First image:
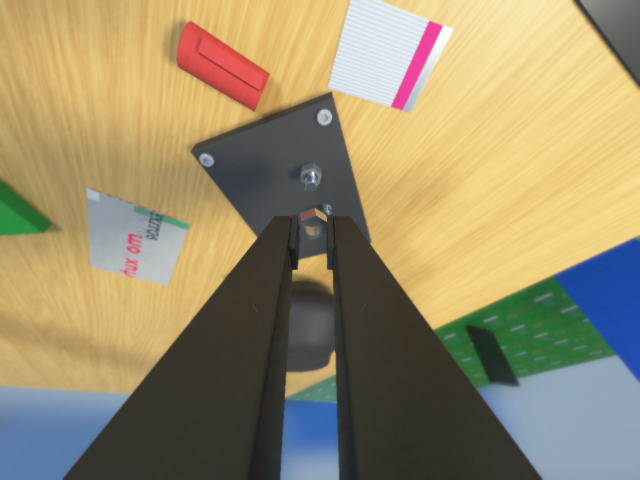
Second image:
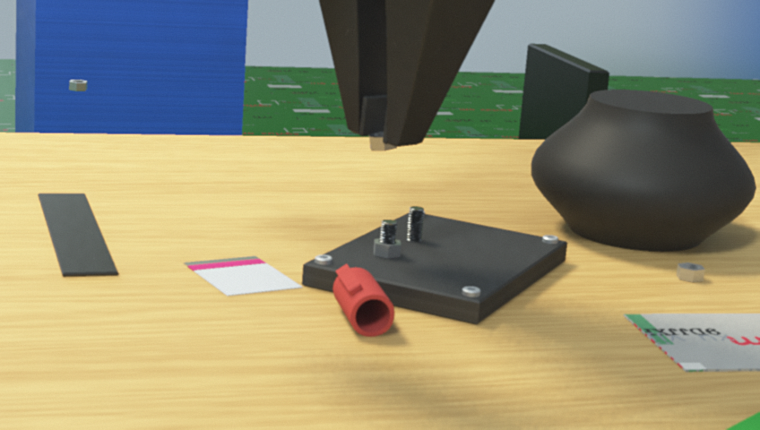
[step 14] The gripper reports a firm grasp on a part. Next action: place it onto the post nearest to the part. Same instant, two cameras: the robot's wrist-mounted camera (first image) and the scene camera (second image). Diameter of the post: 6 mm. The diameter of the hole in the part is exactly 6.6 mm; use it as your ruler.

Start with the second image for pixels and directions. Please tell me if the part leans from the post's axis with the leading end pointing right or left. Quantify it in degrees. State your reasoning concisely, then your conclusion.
Leading end at [383, 148]
10 mm back along its center line: [381, 121]
If it were straight, that would be at [385, 121]
The difference has a component of 4.2 px left
At about 2.76 px/mm, that's 4.2 / 2.76 = 1.5 mm
Its back end leans asin(1.5 / 10) = 9° that way, so its leading end points right
Answer: Right, 9°
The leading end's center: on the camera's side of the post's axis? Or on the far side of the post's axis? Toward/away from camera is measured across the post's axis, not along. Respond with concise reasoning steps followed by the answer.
The second image: leading end at [383, 148], post at [389, 221]
The first image: leading end at [311, 219], post at [311, 187]
Let g be the gap along the axis, d the offset away from the second image's camera, and s the offset to the right in the second image
s ≈ -4.2 mm
In the second image it looks 26.4 mm out along the axis: 0.96 g + 0.26 d = 26.4
In the first image it looks 0.1 mm across the axis (right is positive): 0.69 d - 0.72 s = 0.1
Solving: g = 28.6 mm, d = -4.2 mm
Answer: Camera's side
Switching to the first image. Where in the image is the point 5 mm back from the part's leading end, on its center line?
[313, 228]
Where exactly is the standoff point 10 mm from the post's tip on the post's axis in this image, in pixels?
[311, 201]
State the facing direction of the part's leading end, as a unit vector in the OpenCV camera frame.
[-0.15, -0.66, 0.74]
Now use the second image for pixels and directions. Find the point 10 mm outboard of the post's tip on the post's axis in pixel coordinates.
[391, 195]
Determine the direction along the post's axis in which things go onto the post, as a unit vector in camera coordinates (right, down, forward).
[-0.07, 0.96, 0.26]
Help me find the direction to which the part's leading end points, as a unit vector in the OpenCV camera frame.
[0.08, 0.96, 0.25]
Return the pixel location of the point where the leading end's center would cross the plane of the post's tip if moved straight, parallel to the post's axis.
[377, 223]
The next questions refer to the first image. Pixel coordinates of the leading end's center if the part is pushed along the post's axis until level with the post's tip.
[311, 176]
